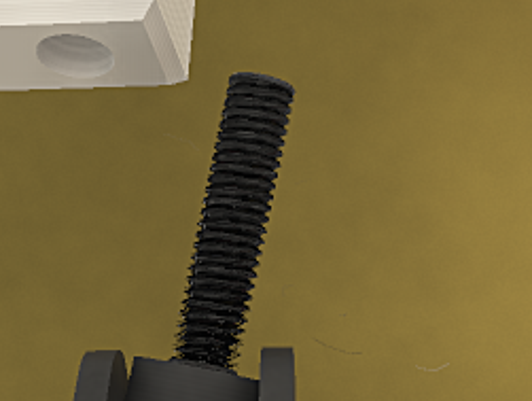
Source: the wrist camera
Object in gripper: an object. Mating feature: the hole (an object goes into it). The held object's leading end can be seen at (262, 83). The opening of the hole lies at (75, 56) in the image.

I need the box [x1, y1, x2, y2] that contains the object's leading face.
[229, 71, 295, 94]
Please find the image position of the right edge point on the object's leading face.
(295, 90)
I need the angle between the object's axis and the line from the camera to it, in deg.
74
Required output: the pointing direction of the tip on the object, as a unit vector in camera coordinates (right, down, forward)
[0.19, -0.97, 0.15]
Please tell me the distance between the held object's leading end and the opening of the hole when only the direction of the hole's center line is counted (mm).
3.6
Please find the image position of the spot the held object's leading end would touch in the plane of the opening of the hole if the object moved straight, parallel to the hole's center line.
(264, 56)
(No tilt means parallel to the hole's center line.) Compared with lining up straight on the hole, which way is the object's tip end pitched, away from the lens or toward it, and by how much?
Toward the lens, 17°
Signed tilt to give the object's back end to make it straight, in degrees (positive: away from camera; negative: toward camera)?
-17°
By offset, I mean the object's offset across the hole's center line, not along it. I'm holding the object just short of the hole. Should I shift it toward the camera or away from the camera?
I should shift it away from the camera.
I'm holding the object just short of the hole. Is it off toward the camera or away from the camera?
It's off toward the camera.
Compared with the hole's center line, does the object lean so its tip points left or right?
right
